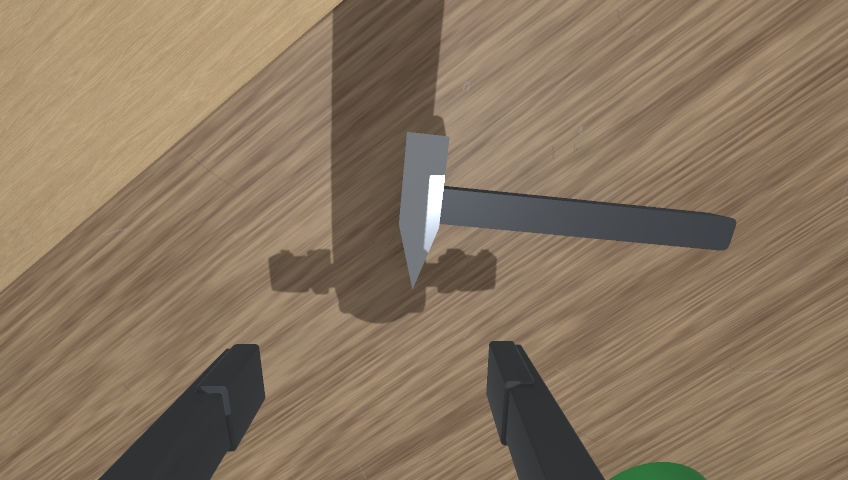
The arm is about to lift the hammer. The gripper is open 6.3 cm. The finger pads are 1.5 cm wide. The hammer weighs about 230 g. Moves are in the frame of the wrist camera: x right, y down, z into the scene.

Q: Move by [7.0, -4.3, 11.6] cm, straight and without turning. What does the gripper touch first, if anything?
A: The hammer

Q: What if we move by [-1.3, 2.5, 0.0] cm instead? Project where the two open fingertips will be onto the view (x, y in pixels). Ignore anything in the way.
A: [215, 460] and [440, 454]

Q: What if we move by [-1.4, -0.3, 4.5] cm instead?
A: [277, 322] and [432, 320]
